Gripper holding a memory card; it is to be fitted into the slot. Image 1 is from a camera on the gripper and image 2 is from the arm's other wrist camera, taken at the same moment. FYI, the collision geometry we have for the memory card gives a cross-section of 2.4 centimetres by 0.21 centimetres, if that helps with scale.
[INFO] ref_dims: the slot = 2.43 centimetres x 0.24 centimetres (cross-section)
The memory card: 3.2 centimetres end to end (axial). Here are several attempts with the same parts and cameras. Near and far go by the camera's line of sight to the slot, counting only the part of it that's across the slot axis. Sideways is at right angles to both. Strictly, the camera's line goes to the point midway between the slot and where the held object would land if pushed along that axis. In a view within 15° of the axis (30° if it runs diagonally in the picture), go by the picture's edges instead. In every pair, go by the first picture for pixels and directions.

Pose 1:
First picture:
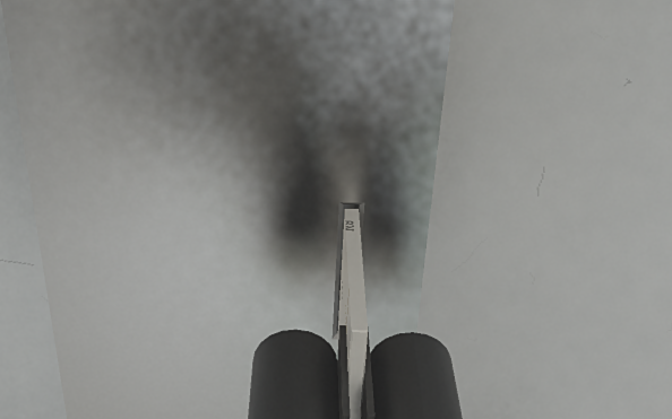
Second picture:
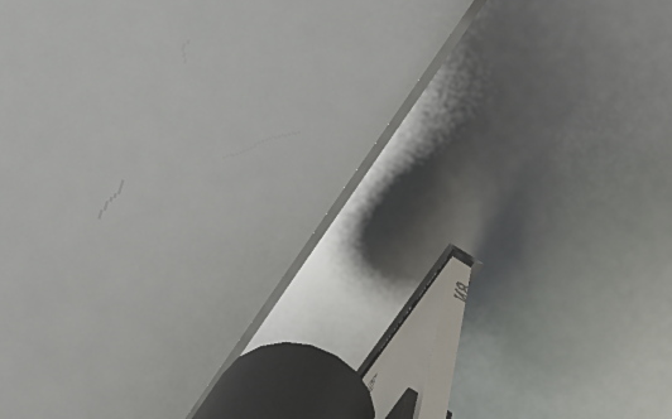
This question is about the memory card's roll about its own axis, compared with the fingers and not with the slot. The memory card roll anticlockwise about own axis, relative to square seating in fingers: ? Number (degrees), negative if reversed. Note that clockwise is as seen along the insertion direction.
0
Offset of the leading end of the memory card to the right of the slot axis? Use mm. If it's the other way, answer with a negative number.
0.0
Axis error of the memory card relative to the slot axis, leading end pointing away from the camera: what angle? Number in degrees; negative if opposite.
0
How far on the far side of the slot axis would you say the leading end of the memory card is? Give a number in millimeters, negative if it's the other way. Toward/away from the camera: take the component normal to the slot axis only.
0.0
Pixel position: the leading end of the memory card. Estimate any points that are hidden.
[347, 274]

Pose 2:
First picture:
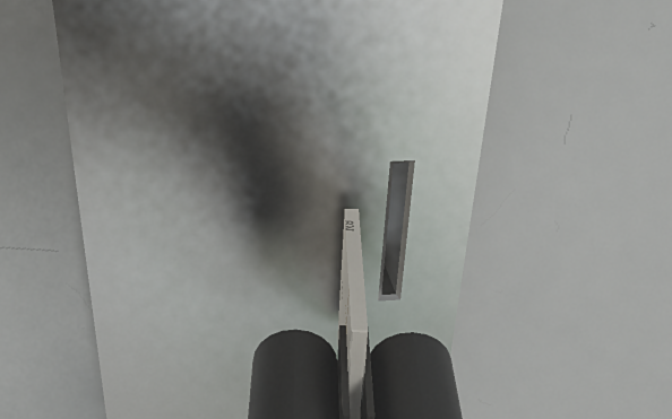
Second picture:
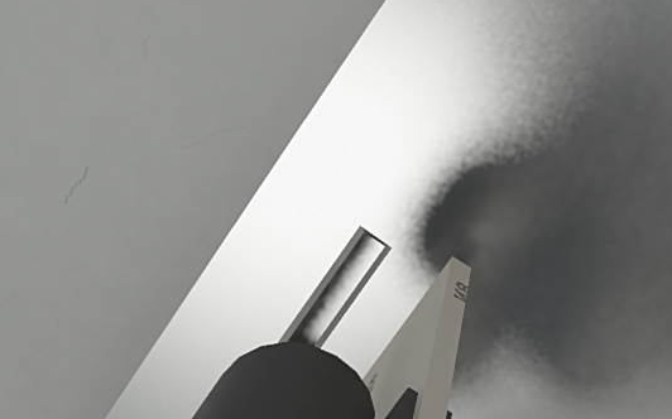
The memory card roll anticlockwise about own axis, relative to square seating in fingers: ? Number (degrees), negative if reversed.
0
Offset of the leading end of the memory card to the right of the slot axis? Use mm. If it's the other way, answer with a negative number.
-9.3
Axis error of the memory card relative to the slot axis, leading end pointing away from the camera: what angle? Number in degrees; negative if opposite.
4
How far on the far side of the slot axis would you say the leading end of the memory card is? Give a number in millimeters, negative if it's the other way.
2.2
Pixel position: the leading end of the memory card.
[347, 274]

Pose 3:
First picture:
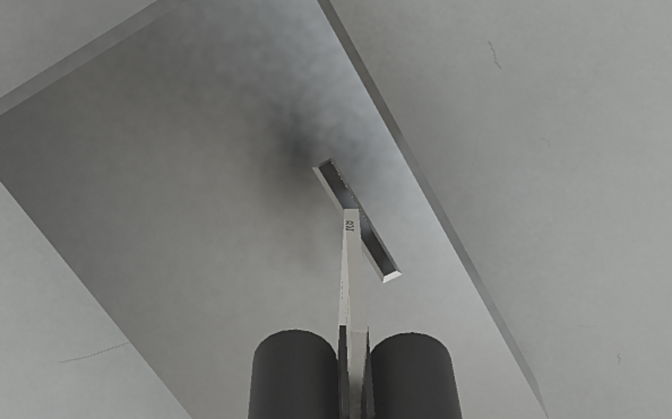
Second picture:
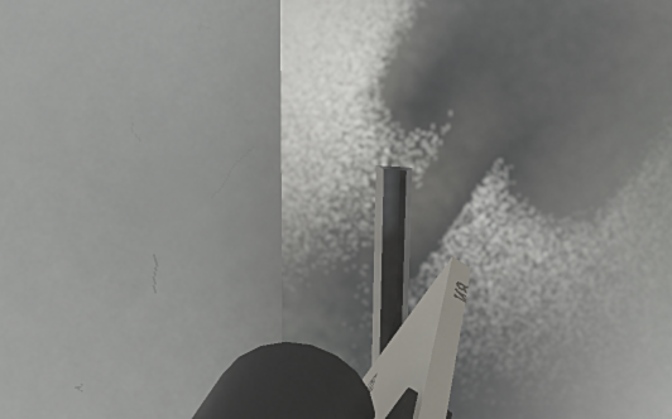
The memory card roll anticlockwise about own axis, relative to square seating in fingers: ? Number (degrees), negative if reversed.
0
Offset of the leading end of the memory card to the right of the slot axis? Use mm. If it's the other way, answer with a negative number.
-2.5
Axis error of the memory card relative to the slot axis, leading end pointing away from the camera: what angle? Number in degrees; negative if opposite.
-1
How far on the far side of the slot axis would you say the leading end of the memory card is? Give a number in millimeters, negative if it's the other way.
1.1
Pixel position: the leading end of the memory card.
[347, 274]
